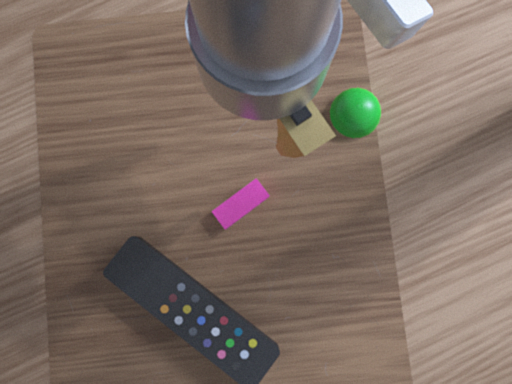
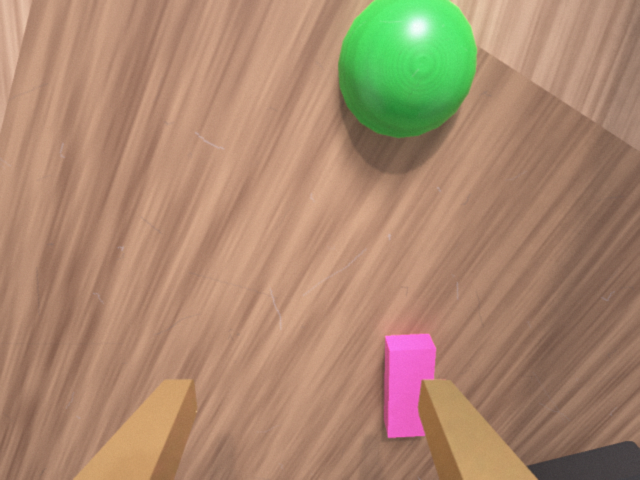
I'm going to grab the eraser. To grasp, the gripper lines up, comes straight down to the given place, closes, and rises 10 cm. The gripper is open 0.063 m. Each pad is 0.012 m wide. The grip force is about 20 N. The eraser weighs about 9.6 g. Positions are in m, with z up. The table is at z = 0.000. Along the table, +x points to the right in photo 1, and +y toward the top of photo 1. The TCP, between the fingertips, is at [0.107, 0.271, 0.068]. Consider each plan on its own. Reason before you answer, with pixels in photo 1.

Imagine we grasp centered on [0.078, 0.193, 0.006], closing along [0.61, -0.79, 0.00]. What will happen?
Open fingertips: [208, 186] and [248, 240]
Their height above the table: 0.006 m
Way in: clear.
The fingers overlap it by 0.006 m from their tips.
Width at the pads: 0.020 m
Once gripped, the pads press on it head-on.
Weight: about 9.6 g
Center of mass: [240, 204], 0.015 m horizontally from the middle of where it's gripped
The pads can hold that.
Answer: It's held firmly, and lifts cleanly.

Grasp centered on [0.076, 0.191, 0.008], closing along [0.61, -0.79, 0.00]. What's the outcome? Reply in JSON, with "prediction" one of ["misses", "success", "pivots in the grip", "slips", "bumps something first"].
Open fingertips: [205, 188] and [246, 241]
Their height above the table: 0.008 m
Way in: clear.
The fingers overlap it by 0.003 m from their tips.
Width at the pads: 0.020 m
Once gripped, the pads press on it head-on.
Weight: about 9.6 g
Center of mass: [240, 204], 0.017 m horizontally from the middle of where it's gripped
The pads can hold that.
Answer: {"prediction": "success"}

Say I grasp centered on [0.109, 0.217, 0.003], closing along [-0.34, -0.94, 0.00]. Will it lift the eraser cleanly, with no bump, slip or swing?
Open fingertips: [250, 219] and [273, 157]
Their height above the table: 0.003 m
Way in: clear.
The fingers overlap it by 0.008 m from their tips.
They meet a corner or a slope.
That's too steep for friction to hold.
Answer: No

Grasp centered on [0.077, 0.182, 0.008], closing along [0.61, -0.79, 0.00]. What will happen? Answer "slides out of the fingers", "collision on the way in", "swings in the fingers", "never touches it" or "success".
Open fingertips: [207, 197] and [248, 251]
Their height above the table: 0.008 m
Way in: clear.
The fingers overlap it by 0.003 m from their tips.
Width at the pads: 0.021 m
Once gripped, the pads press on it head-on.
Weight: about 9.6 g
Center of mass: [240, 204], 0.021 m horizontally from the middle of where it's gripped
The pads can hold that.
Answer: success

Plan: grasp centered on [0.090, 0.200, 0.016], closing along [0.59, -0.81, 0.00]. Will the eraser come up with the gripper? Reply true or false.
Open fingertips: [221, 176] and [262, 232]
Their height above the table: 0.016 m
Way in: clear.
Between the pads: nothing. They close 0.004 m short of it.
Answer: false

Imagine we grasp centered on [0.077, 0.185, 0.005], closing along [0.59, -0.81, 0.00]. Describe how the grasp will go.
Open fingertips: [208, 194] and [247, 249]
Their height above the table: 0.005 m
Way in: clear.
The fingers overlap it by 0.006 m from their tips.
Width at the pads: 0.021 m
Once gripped, the pads press on it head-on.
Weight: about 9.6 g
Center of mass: [240, 204], 0.021 m horizontally from the middle of where it's gripped
The pads can hold that.
Answer: It's held firmly, and lifts cleanly.

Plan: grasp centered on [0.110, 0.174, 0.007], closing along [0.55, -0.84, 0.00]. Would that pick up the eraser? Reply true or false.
Open fingertips: [244, 205] and [281, 262]
Their height above the table: 0.007 m
Way in: a finger hits the eraser at [240, 207].
Answer: false
